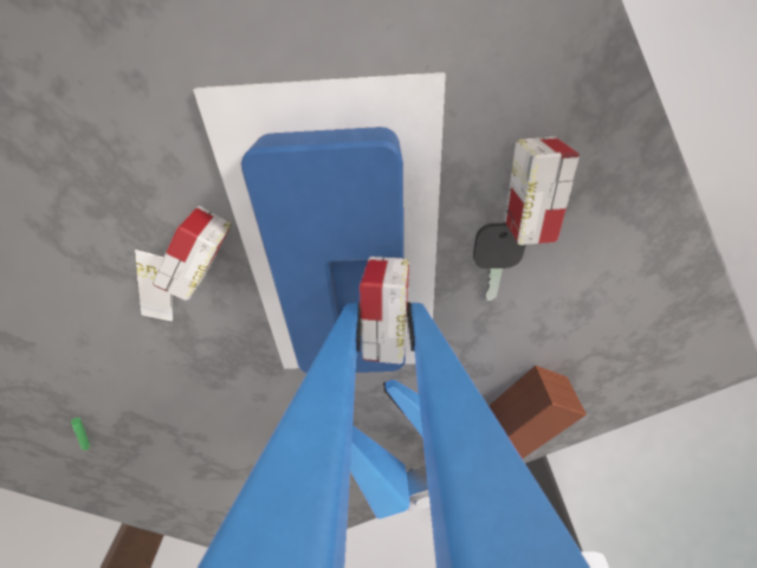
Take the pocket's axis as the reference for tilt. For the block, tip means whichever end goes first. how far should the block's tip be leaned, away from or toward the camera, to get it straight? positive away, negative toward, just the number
-5.0°

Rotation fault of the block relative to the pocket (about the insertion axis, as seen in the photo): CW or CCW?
CW

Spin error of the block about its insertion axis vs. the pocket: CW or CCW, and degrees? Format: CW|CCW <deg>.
CW 2.4

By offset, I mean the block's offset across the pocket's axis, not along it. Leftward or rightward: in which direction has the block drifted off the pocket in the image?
Rightward

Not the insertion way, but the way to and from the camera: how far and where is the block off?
9.3 mm too close to the camera

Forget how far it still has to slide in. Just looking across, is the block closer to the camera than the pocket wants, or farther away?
closer

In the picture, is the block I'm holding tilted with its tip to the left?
No

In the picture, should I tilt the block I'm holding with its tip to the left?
Yes

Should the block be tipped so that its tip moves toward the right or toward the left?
Its tip should move toward the left.
